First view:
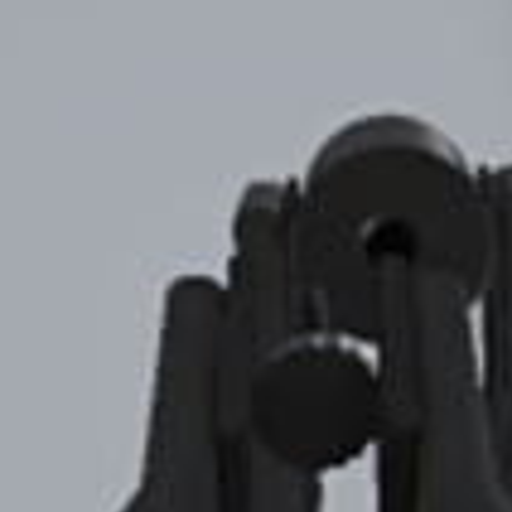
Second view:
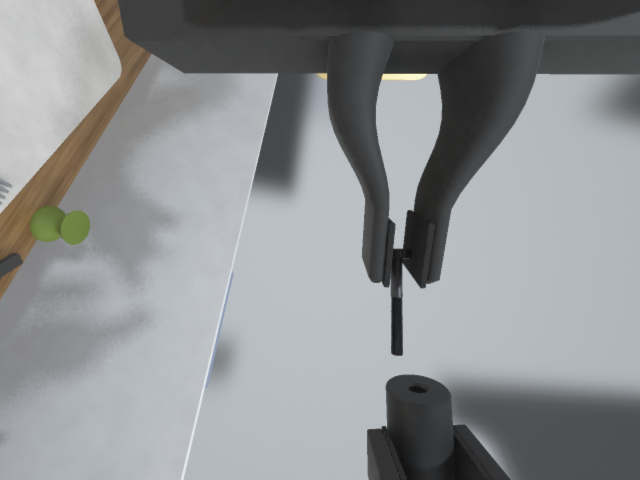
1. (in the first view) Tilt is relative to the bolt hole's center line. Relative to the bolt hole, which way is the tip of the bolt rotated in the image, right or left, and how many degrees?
Left, 2 degrees
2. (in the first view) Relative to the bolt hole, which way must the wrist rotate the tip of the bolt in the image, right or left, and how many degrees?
Right, 2 degrees
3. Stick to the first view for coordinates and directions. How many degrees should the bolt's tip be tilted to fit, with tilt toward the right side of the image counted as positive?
2°
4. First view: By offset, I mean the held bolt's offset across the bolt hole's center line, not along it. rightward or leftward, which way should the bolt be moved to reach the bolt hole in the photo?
rightward
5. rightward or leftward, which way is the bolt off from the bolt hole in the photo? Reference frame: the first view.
leftward
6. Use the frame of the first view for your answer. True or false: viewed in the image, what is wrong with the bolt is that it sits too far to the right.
False
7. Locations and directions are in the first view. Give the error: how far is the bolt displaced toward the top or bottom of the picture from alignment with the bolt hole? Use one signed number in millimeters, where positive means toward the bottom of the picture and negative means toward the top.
+2.5 mm
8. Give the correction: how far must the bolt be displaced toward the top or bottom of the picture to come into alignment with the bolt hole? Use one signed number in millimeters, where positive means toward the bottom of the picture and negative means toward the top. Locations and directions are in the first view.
-2.5 mm
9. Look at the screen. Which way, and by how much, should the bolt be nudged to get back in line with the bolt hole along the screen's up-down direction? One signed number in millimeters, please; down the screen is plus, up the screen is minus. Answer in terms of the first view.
-2.5 mm
